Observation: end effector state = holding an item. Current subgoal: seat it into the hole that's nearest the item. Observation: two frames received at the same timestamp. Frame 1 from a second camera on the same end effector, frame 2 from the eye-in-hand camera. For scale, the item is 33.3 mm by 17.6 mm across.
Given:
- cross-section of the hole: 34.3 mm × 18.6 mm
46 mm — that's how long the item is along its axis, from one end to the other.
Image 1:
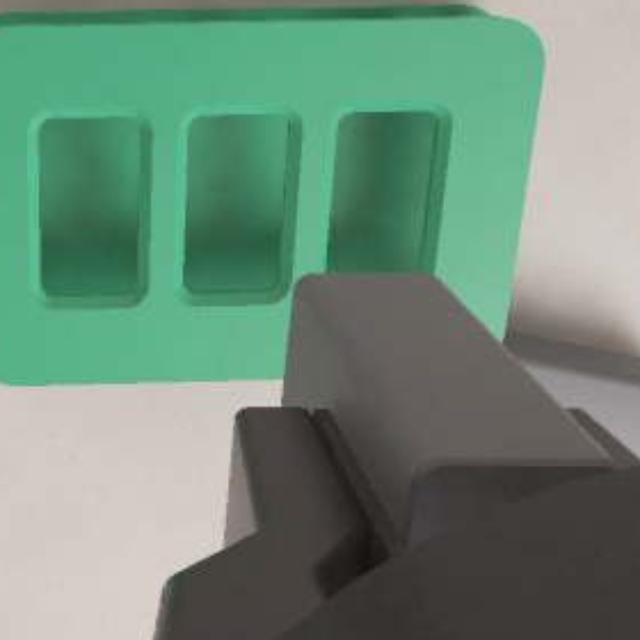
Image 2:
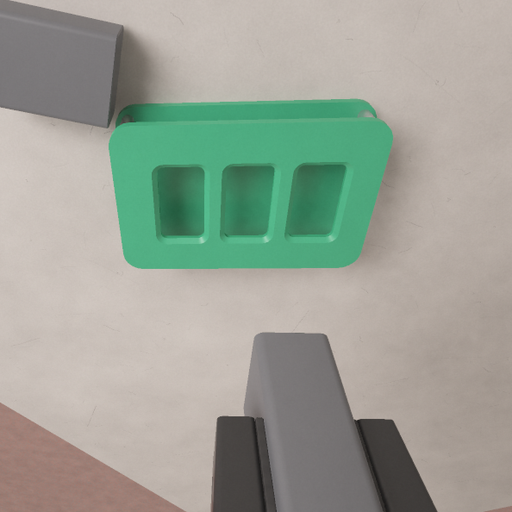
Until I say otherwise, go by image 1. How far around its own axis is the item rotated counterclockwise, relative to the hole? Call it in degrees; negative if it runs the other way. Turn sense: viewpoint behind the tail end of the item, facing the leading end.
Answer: -2
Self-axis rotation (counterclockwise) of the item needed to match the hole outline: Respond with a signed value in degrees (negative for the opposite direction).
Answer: 2
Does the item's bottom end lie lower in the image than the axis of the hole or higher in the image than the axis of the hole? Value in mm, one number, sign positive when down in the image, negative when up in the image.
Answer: 1
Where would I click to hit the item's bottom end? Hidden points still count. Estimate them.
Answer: (352, 400)
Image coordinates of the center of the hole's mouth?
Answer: (236, 209)
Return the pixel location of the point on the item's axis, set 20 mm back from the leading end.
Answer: (401, 482)
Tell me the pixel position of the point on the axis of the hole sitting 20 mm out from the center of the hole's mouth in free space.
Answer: (258, 241)
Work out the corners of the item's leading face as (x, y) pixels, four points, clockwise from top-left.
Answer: (297, 275), (439, 275), (401, 515), (271, 515)
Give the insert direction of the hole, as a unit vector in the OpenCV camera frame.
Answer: [-0.03, -0.39, 0.92]
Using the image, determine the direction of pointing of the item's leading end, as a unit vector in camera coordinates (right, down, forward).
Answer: [-0.03, -0.41, 0.91]
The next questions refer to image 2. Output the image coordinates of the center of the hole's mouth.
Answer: (248, 206)
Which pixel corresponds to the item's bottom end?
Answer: (282, 374)
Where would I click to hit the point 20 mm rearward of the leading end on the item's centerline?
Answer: (296, 448)
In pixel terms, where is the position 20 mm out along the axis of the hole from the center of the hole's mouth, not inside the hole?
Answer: (253, 235)
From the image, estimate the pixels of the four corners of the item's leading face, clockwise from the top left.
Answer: (256, 332), (326, 333), (303, 410), (244, 409)
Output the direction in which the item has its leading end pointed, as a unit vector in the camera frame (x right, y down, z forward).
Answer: [0.03, -0.62, 0.79]
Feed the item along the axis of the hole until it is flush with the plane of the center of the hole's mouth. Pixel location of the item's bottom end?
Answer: (250, 204)
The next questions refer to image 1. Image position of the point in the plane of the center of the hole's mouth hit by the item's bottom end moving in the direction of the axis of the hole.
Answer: (232, 213)
